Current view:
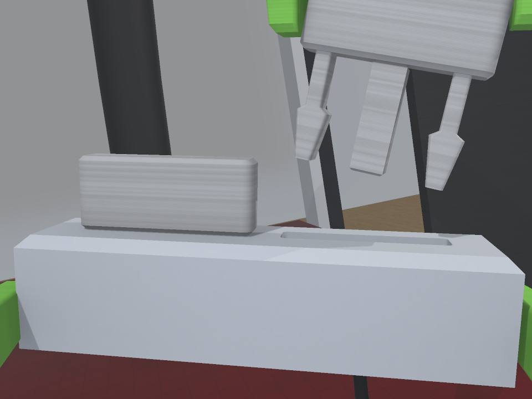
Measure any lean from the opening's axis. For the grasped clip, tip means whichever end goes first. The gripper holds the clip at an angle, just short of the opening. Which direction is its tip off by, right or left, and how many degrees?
Left, 10 degrees
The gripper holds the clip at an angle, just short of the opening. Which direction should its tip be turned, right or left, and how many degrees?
Right, 10 degrees
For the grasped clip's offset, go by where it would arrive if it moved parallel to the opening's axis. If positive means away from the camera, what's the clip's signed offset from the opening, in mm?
+2.2 mm
